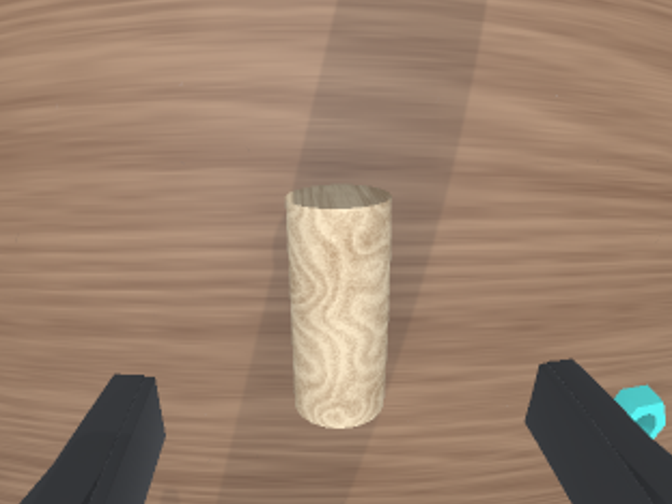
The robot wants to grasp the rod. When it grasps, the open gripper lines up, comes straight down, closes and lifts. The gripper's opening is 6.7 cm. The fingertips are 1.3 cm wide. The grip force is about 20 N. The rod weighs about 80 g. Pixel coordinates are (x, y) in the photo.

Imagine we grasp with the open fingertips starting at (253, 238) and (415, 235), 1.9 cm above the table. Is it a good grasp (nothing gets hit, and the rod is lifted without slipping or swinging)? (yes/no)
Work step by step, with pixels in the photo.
Way in: clear.
The fingers overlap it by 2.3 cm from their tips.
Width at the pads: 4.1 cm
Once gripped, the pads press on it head-on.
Weight: about 80 g
Center of mass: (339, 307), 3.1 cm horizontally from the middle of where it's gripped
The pads can hold that.
Answer: yes
